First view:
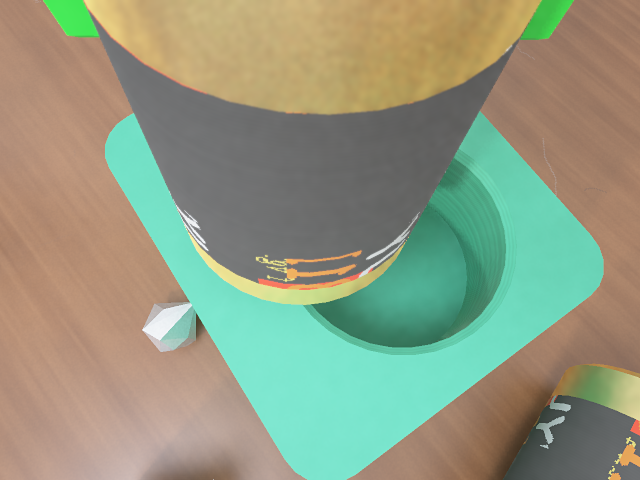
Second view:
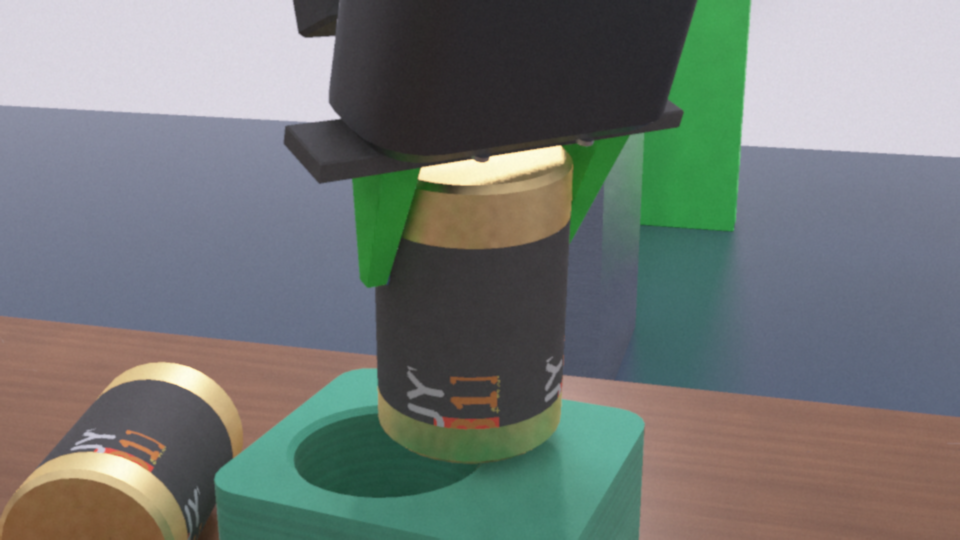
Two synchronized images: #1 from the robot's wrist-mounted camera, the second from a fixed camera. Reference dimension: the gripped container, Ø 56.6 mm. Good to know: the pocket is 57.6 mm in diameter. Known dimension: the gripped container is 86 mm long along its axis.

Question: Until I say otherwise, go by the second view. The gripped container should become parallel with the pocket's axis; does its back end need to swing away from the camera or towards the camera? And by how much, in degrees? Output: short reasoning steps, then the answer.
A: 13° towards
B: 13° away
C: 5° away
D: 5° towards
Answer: If it were straight, the gripped container would be seen about 64° from end-on
It's seen about 59° from end-on
Its back end leans 64 - 59 = 5° towards the camera, so its bottom points away from the camera
=> C
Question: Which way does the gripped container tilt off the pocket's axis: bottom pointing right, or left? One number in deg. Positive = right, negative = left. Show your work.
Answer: Bottom at (469, 416)
50 mm back along its center line: (471, 269)
If it were straight, that would be at (469, 263)
The difference has a component of 1.5 px right
At about 3.38 px/mm, that's 1.5 / 3.38 = 0.4 mm
Its back end leans asin(0.4 / 50) = 0° that way
=> 0
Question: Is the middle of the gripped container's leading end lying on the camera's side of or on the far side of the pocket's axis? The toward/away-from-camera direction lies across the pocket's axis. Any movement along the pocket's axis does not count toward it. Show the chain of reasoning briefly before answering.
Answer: The second view: bottom at (469, 416), pocket at (388, 447)
The first view: bottom at (299, 197), pocket at (397, 233)
Let g be the gap along the axis, d the offset away from the second view's camera, and s the offset to the right in the second view
s ≈ 25.3 mm
In the second view it looks 8.6 mm out along the axis: 0.89 g + 0.46 d - 0.02 s = 8.6
In the first view it looks -2.8 mm out along the axis: 0.37 g - 0.93 d + 0.05 s = -2.8
Solving: g = 6.6 mm, d = 7.0 mm
=> Far side
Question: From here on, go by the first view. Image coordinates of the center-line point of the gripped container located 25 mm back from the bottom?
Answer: (302, 138)
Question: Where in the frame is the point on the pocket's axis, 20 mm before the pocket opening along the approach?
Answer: (412, 203)
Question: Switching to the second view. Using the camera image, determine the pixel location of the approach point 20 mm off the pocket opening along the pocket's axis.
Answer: (386, 387)
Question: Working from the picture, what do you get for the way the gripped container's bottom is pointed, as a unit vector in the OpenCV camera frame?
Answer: [-0.01, 0.91, 0.41]
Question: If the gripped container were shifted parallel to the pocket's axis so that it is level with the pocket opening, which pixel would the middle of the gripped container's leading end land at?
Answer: (469, 435)
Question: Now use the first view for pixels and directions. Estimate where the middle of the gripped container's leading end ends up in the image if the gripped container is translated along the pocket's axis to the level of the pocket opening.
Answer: (300, 207)
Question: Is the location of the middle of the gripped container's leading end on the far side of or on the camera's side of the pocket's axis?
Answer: Far side
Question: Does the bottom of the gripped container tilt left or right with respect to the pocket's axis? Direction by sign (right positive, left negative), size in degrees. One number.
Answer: -1
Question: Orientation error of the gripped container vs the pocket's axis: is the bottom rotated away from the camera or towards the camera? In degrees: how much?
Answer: 6° towards
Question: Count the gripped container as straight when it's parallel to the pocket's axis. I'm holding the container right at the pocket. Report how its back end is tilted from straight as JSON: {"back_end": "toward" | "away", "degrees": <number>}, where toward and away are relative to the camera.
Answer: {"back_end": "away", "degrees": 6}
